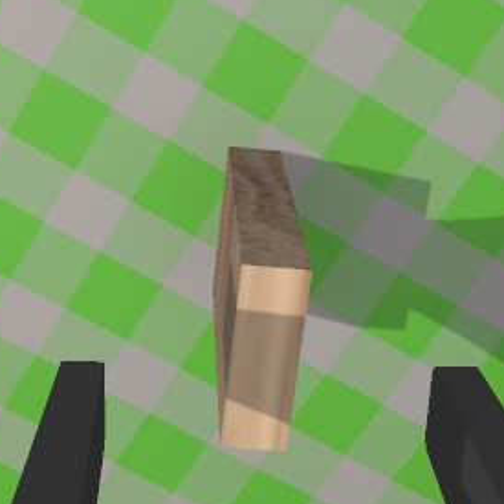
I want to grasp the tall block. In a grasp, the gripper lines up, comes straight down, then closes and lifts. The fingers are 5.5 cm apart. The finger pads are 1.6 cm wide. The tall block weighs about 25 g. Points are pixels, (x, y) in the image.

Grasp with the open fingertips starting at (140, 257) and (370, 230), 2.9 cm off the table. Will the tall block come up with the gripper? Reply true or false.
true
